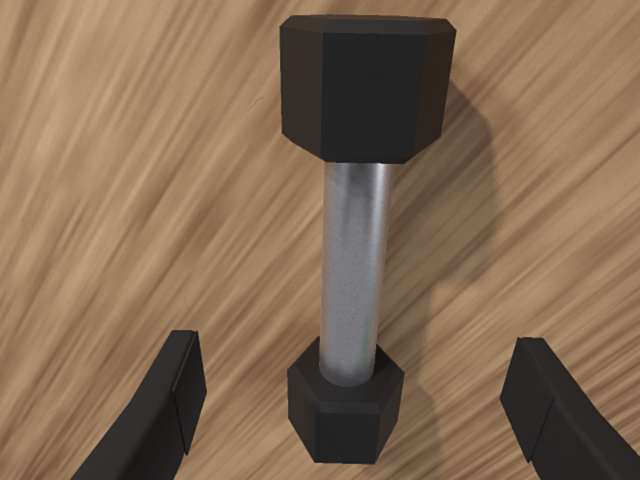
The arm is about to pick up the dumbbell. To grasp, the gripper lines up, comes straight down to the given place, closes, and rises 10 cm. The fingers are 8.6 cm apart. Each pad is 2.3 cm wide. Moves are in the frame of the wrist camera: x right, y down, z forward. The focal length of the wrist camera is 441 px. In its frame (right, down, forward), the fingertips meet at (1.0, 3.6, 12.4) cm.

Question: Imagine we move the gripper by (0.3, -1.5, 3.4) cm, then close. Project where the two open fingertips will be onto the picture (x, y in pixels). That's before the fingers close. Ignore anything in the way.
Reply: (235, 294) and (474, 299)

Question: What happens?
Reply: The fingers miss it, and close on air.

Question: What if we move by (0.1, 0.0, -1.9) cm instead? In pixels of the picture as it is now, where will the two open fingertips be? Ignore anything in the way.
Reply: (186, 384) and (546, 392)

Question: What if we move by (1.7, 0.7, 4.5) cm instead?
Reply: (279, 348) and (503, 353)

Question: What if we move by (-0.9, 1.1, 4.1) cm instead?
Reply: (207, 361) and (436, 366)

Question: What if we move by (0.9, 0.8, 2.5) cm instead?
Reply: (247, 364) and (501, 370)
